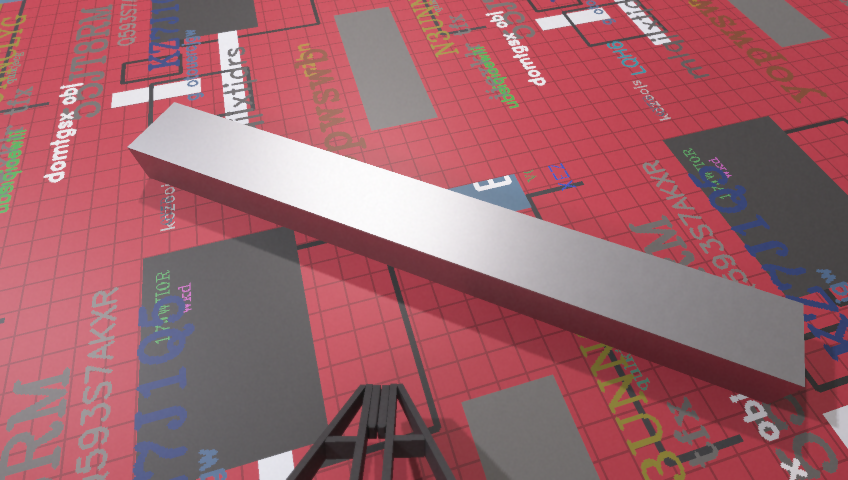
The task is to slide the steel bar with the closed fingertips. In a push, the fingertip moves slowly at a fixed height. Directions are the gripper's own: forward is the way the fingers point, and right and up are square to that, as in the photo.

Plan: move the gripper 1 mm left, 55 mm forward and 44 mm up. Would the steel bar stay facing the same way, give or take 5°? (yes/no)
no

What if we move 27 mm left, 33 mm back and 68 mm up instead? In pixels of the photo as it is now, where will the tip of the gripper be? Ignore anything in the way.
(161, 132)

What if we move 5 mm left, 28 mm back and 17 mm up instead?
(341, 405)
